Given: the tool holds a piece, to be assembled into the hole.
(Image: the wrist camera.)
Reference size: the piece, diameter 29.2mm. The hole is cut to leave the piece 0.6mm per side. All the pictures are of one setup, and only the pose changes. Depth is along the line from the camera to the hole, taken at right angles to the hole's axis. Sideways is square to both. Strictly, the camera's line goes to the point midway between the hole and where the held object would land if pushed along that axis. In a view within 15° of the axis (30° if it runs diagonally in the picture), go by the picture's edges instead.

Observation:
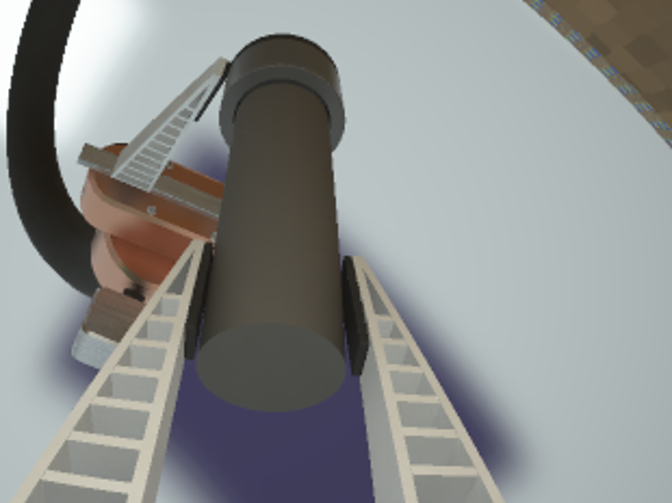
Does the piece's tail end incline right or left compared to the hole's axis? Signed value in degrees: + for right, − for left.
0
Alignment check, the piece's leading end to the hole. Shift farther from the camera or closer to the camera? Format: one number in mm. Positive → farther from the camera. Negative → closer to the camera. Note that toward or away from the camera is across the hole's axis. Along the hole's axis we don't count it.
0.0
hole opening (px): x=281, y=122
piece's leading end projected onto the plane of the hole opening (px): x=281, y=122

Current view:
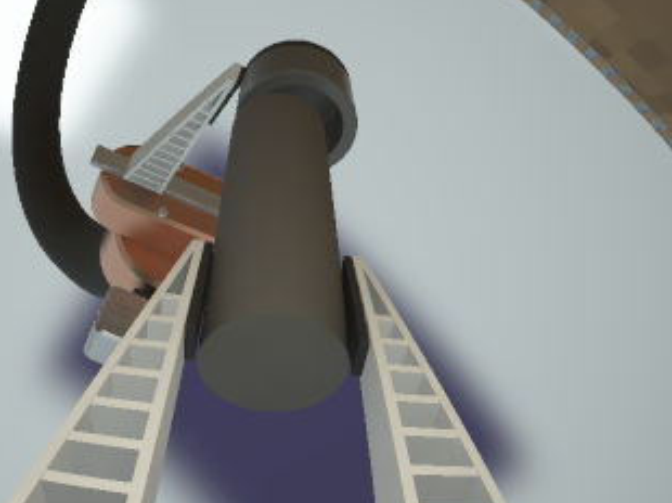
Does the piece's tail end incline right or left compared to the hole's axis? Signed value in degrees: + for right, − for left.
1
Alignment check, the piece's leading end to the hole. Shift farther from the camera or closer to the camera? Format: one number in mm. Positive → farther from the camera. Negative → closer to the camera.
0.4
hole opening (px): x=296, y=126
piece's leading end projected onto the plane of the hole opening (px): x=278, y=125

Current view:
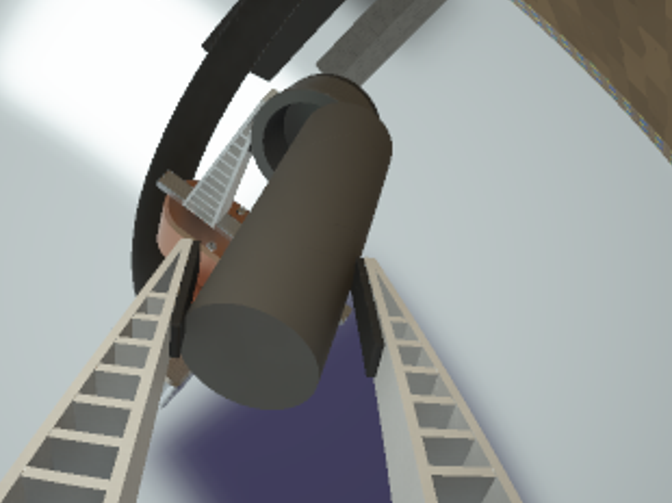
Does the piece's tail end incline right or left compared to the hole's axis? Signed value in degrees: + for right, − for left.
4
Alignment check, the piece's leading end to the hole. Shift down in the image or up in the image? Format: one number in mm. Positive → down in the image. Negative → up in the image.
4.5
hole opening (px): x=305, y=147
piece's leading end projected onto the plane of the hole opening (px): x=349, y=141

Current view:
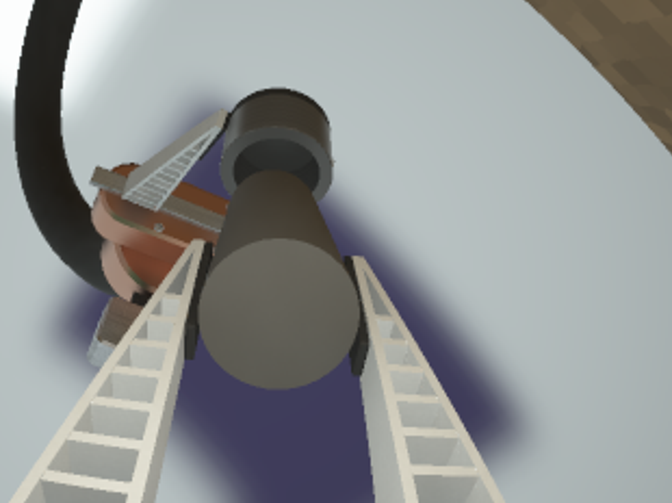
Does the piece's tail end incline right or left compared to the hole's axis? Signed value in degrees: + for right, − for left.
1
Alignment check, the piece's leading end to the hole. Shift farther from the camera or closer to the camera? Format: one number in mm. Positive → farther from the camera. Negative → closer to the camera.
-2.4
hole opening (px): x=276, y=174
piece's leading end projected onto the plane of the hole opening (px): x=274, y=179

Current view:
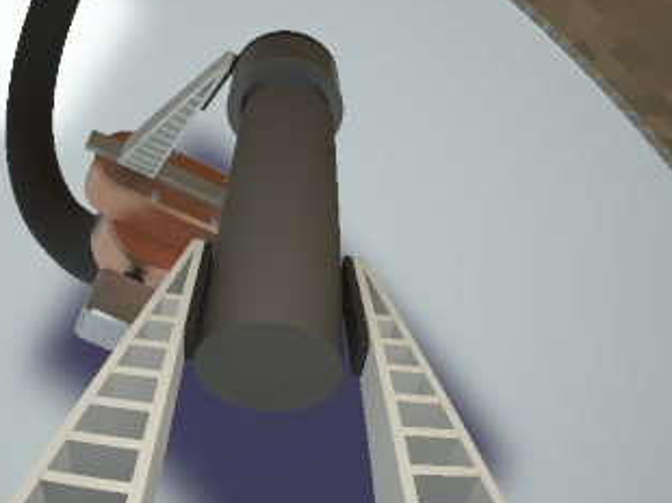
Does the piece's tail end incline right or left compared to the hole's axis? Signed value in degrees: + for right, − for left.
-1
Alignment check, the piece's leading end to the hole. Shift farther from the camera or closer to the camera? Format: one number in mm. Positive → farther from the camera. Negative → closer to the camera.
4.7
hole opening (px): x=284, y=111
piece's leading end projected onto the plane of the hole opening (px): x=287, y=99

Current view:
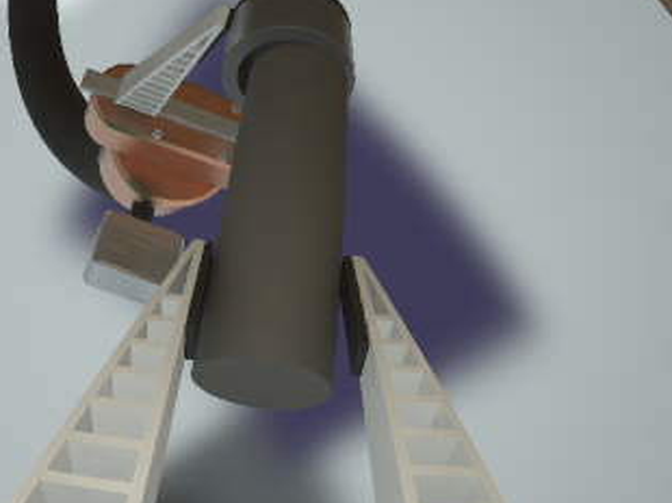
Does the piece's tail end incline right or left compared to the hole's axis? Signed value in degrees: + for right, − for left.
-3
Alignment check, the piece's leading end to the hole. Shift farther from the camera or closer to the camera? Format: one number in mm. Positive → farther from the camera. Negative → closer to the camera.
0.9
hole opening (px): x=288, y=80
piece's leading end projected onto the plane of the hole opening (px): x=298, y=78

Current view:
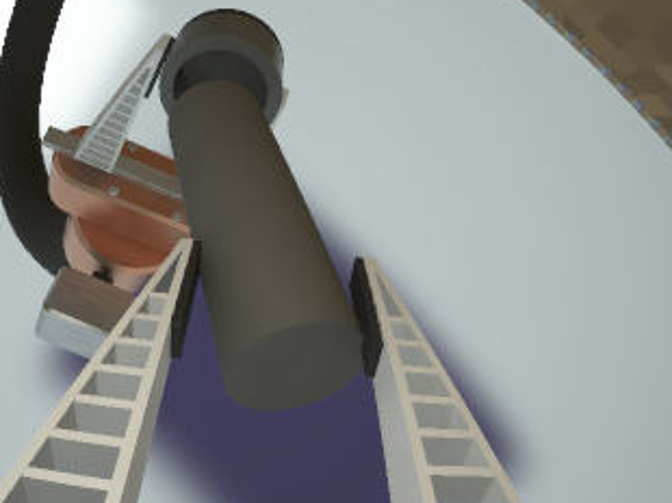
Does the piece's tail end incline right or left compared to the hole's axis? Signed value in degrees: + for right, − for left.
16
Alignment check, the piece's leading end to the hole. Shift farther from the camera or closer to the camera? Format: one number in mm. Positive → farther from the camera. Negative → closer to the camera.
-4.5
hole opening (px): x=220, y=92
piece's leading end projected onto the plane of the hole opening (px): x=218, y=104

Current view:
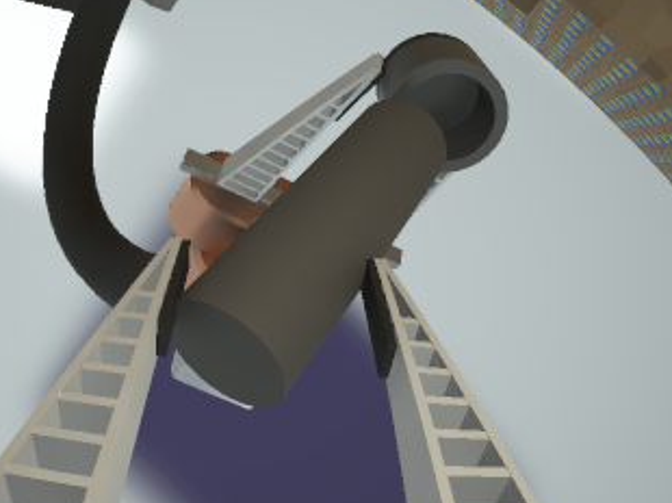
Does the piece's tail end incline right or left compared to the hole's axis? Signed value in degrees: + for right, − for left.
-28
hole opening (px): x=449, y=118
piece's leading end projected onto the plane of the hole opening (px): x=396, y=132
